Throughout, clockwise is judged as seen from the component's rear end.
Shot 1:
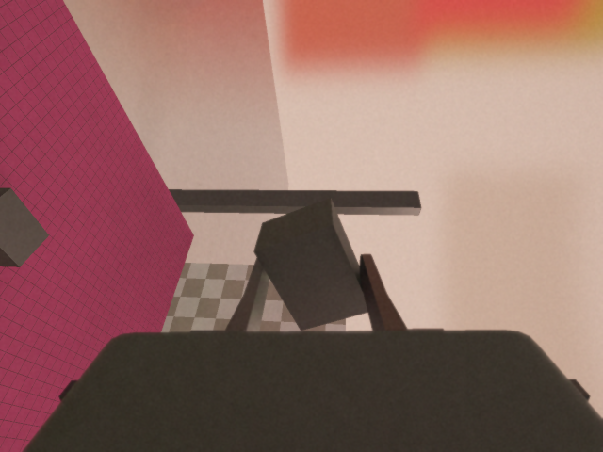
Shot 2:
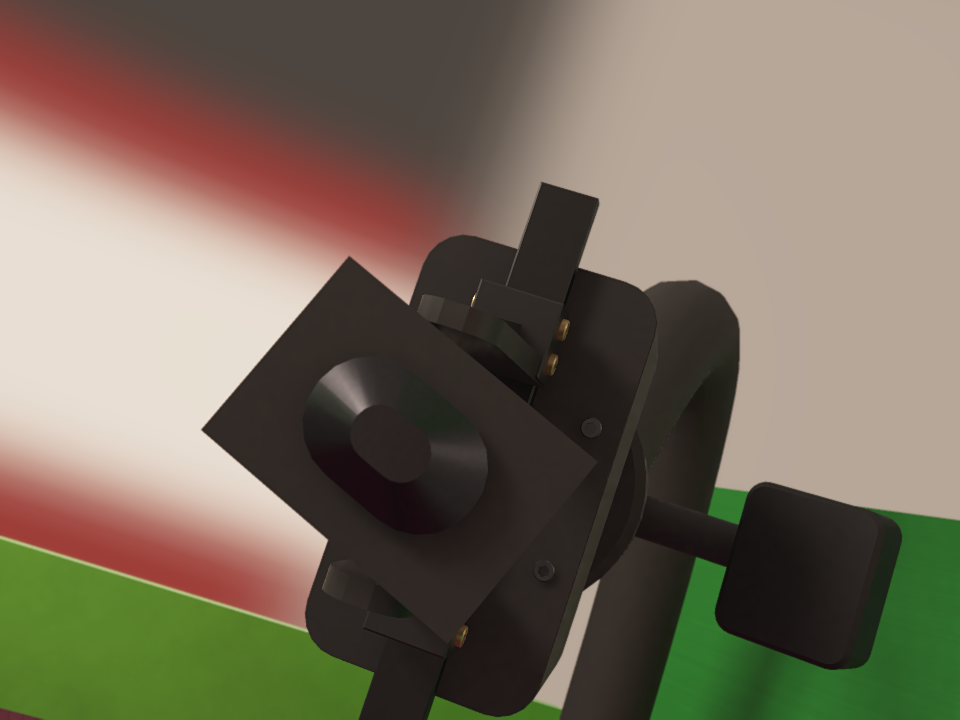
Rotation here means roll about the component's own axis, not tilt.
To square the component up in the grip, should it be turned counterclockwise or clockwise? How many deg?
clockwise, 21 degrees
